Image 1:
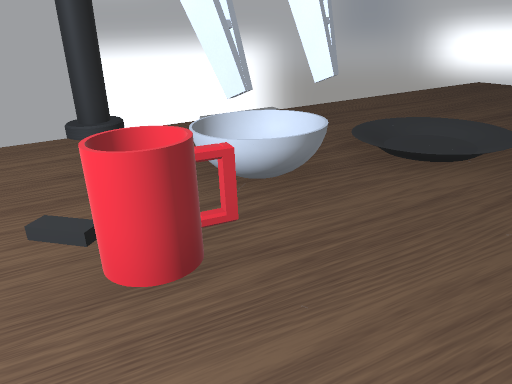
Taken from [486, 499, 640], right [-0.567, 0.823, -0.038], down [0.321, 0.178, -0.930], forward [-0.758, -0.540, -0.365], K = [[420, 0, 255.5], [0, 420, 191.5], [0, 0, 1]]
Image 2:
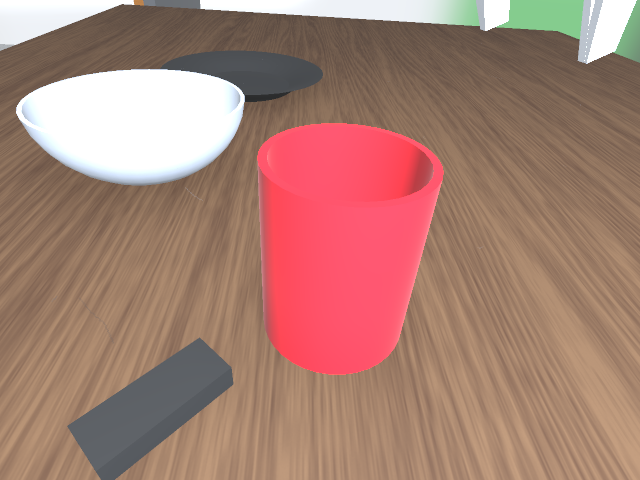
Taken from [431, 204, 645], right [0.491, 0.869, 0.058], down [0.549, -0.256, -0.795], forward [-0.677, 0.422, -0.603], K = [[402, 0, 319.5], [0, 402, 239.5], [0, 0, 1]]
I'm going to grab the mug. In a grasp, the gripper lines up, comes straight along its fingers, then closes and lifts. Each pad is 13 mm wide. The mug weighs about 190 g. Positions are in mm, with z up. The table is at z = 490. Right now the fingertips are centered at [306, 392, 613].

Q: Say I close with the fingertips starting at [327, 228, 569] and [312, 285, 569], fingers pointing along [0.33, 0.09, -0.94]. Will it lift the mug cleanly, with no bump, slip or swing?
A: Yes.
